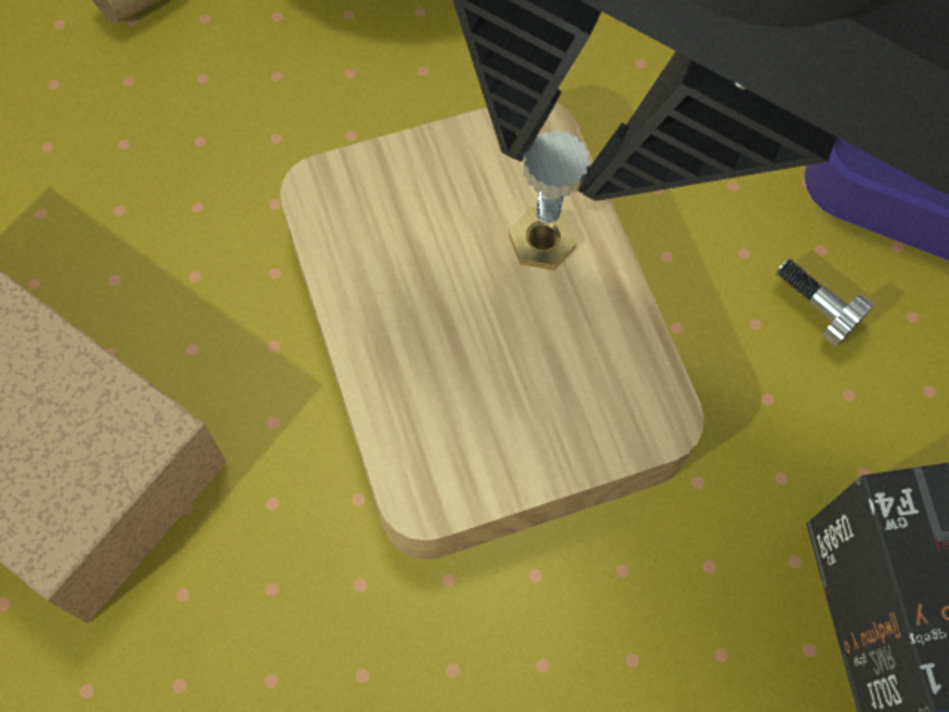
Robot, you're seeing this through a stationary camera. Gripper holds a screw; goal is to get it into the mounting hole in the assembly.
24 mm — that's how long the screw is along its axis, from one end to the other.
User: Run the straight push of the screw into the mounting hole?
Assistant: Yes. It's lined up and straight, so slide it straight in.

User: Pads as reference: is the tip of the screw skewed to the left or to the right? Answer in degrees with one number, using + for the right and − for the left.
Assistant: 13

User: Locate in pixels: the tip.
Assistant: [548, 213]

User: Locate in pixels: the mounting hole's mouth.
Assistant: [543, 235]

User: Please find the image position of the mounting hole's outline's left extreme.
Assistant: [529, 233]

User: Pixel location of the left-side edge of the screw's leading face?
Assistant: [536, 211]

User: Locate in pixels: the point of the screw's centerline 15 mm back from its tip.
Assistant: [553, 180]

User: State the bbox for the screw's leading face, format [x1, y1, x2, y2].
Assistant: [536, 202, 560, 223]

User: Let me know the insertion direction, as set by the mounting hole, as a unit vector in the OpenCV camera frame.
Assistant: [-0.02, 0.38, 0.93]

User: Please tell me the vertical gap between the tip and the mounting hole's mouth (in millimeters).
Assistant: 10.9

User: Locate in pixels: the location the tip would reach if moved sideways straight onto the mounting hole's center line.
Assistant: [546, 213]

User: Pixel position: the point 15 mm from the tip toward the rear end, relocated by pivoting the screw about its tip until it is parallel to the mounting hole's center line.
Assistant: [553, 180]

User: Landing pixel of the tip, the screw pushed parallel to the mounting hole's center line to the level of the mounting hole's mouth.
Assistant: [544, 235]

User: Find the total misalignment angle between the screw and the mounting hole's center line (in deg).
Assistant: 0
